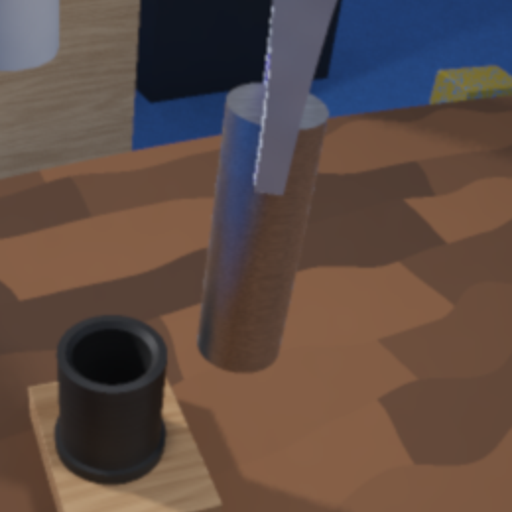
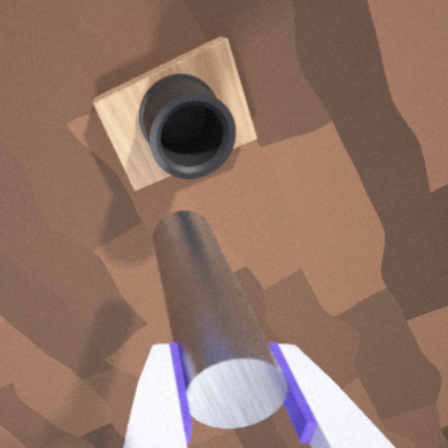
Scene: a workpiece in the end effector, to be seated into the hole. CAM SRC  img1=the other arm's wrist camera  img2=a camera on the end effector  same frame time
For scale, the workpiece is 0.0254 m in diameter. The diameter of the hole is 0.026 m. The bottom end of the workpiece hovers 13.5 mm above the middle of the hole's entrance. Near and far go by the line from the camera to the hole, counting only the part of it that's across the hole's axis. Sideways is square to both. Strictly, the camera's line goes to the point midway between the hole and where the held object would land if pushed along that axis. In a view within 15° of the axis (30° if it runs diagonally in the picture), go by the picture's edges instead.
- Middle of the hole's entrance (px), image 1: (112, 351)
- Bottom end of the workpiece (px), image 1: (238, 344)
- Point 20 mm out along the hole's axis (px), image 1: (113, 304)
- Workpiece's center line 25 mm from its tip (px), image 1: (249, 279)
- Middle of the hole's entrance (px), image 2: (192, 138)
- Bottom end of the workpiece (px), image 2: (182, 237)
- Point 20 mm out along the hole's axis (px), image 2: (202, 153)
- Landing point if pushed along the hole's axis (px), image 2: (177, 222)
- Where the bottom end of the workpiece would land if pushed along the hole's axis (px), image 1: (232, 375)

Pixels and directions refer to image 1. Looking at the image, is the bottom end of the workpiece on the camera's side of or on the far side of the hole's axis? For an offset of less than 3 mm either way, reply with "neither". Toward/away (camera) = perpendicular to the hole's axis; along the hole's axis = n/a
Camera's side

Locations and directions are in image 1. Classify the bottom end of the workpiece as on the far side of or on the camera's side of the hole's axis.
Camera's side

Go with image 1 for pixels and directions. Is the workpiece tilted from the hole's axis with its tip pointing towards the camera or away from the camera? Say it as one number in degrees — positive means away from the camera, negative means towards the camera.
-1.0
